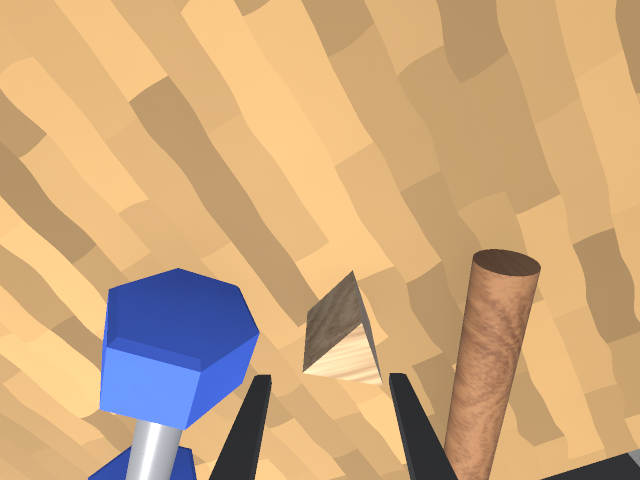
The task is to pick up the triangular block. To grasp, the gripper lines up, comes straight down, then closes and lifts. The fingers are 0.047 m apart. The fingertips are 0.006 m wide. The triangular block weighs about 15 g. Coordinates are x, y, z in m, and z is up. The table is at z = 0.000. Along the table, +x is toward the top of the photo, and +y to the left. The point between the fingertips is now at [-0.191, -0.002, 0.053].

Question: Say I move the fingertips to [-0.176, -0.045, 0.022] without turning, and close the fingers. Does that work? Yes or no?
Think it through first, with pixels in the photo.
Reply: Open fingertips: [371, 302] and [473, 301]
Their height above the table: 0.022 m
Way in: a finger hits the triangular block at [366, 338].
Answer: No

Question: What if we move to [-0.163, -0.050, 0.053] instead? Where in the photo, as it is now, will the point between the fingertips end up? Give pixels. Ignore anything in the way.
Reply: [464, 321]

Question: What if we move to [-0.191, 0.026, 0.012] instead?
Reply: [275, 315]
